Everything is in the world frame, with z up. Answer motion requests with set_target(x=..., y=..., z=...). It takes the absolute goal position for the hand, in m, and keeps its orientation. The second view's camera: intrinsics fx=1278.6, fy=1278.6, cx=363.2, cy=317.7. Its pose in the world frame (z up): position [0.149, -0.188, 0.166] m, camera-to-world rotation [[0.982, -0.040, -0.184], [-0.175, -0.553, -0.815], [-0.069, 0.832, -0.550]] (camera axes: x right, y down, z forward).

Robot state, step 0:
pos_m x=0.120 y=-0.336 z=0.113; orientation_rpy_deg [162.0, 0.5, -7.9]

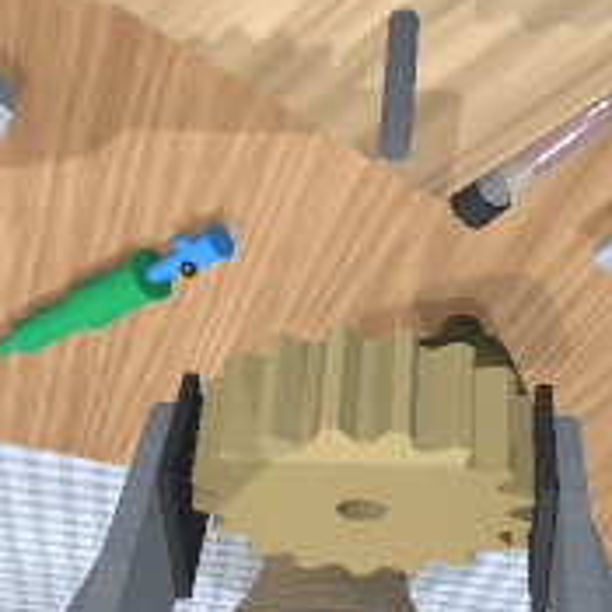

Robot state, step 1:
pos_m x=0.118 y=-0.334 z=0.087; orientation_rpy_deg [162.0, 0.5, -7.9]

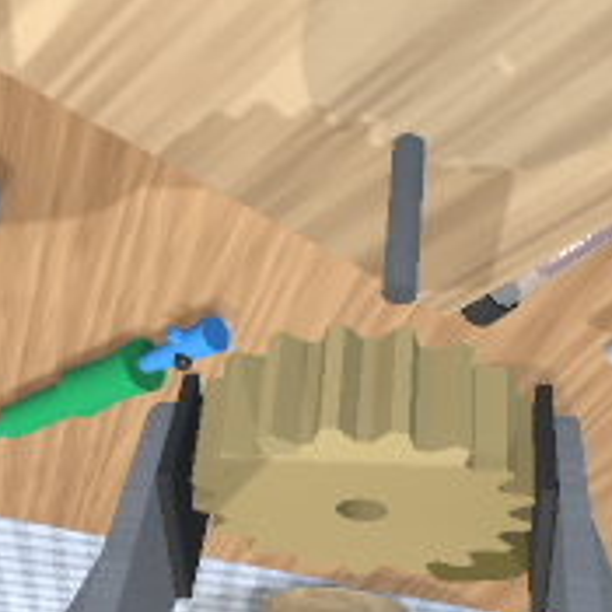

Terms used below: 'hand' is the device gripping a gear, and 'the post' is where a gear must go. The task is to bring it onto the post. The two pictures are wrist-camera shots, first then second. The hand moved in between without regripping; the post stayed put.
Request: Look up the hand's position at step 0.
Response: x=0.120 y=-0.336 z=0.113
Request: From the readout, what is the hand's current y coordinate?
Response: -0.334 m
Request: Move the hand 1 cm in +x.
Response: set_target(x=0.128, y=-0.334, z=0.087)
